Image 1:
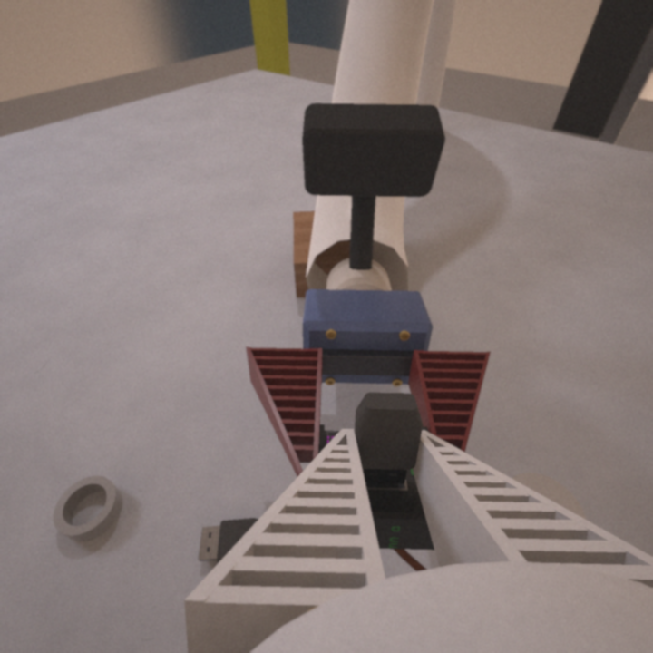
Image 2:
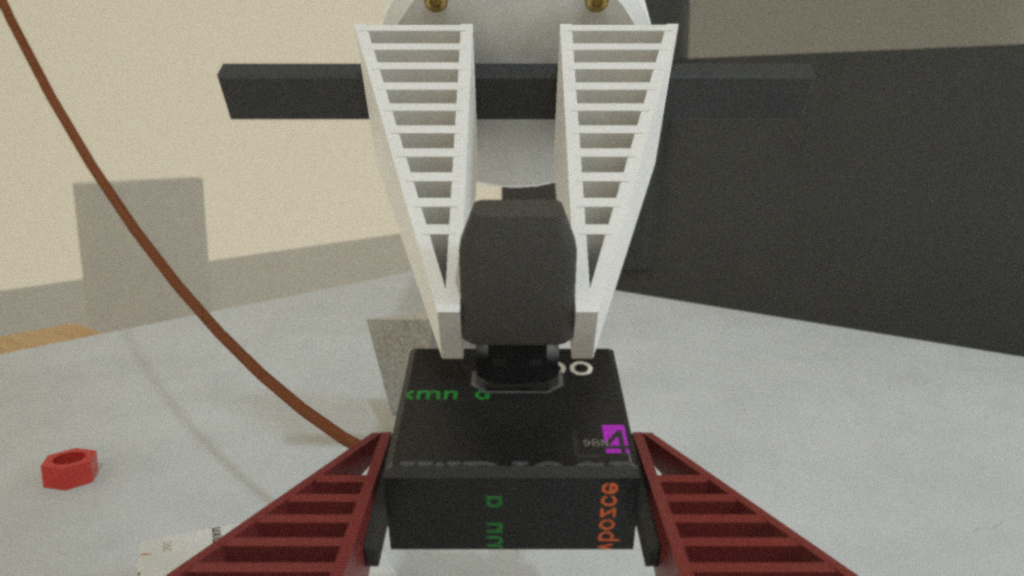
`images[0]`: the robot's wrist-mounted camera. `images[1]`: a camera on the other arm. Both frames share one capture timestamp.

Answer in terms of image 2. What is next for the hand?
It's lined up and straight, so push it straight in.
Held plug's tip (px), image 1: (381, 477)
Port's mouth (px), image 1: (380, 480)
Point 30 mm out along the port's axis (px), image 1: (389, 407)
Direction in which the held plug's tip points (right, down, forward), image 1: [-0.01, 0.87, 0.49]
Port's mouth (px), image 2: (517, 382)
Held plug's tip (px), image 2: (517, 375)
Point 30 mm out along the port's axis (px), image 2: (517, 222)
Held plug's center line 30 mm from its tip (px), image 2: (517, 214)
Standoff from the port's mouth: 1.4 mm
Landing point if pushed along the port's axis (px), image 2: (517, 382)
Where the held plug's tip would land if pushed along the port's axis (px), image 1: (380, 480)
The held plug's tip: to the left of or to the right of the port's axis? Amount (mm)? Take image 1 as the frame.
0.0 mm
